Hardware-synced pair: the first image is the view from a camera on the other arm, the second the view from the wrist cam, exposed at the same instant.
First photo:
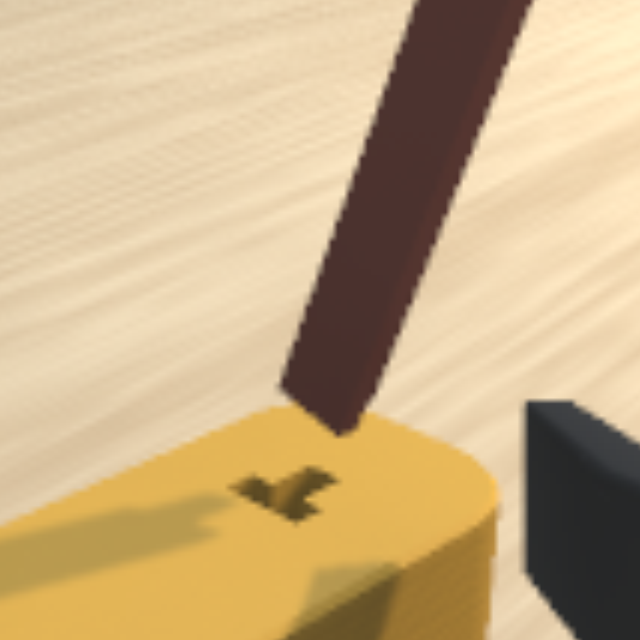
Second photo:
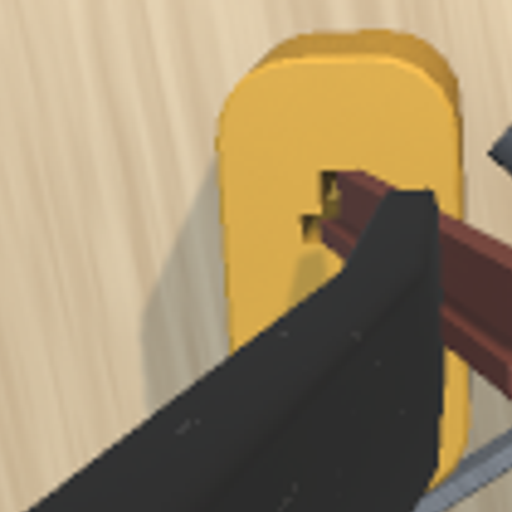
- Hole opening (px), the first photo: (293, 488)
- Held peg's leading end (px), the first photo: (334, 404)
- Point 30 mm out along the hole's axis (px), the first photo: (301, 215)
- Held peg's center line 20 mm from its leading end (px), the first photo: (399, 235)
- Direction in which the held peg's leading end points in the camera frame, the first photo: [-0.25, 0.83, 0.50]
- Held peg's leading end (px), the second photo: (350, 203)
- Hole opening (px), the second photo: (336, 206)
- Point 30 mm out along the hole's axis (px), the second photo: (312, 268)
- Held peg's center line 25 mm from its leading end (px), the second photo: (392, 230)
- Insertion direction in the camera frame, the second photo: [-0.01, -0.16, 0.99]
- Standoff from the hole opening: 9.8 mm
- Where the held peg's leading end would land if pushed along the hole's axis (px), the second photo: (356, 186)
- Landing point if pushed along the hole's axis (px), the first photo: (331, 489)

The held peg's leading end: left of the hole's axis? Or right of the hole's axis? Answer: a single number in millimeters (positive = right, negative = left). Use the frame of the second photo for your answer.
2.7

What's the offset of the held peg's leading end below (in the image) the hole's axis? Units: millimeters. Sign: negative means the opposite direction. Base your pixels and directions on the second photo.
-2.8

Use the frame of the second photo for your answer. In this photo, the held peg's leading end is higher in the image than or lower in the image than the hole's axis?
Higher

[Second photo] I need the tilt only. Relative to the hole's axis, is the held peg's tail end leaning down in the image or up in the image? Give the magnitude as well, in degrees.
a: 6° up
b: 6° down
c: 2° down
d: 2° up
a

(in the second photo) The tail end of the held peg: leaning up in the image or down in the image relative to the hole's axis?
Up

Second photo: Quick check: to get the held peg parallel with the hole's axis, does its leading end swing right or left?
Right

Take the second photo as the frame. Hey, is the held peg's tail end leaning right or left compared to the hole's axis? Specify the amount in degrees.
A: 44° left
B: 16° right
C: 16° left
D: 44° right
B
